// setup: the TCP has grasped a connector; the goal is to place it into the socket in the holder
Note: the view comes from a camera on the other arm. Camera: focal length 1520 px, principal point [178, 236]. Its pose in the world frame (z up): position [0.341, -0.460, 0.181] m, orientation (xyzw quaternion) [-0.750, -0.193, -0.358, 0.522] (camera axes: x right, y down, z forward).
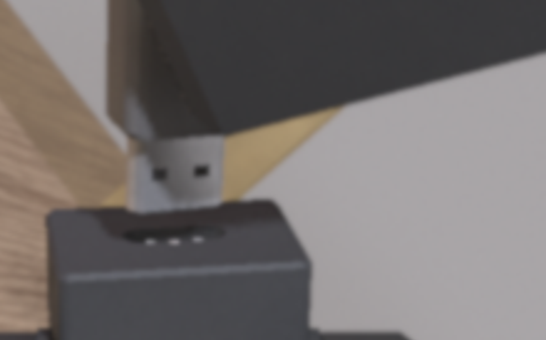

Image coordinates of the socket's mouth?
[174, 234]
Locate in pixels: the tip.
[174, 206]
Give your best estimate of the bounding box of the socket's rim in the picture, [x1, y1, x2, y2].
[121, 225, 226, 243]
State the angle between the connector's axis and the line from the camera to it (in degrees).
70.0 degrees
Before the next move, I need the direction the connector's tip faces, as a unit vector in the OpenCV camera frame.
[-0.03, 0.93, 0.36]
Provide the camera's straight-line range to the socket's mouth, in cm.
13.1 cm
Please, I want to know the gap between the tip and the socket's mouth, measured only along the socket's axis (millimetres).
4.2 mm
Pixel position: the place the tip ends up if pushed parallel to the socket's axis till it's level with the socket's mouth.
[173, 252]
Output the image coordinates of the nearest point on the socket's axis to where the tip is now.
[174, 188]
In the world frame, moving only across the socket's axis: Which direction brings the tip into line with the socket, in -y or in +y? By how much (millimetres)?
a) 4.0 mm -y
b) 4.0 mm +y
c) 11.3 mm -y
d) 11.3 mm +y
b
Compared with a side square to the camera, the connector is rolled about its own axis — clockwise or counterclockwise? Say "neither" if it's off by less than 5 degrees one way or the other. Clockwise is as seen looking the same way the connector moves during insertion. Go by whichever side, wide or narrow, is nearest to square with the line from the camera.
Counterclockwise
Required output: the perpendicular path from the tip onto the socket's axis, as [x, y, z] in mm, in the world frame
[0.2, 4.0, 0.3]
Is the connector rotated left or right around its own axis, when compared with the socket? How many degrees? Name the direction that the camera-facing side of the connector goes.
Right, 11.5 degrees
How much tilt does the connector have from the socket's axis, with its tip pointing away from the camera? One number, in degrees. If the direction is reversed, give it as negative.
-1.3
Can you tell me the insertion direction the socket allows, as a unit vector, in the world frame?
[0.74, 0.00, -0.68]
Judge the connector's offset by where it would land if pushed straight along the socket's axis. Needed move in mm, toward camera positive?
-4.0 mm
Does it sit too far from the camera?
No.
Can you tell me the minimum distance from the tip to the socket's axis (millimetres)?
4.0 mm
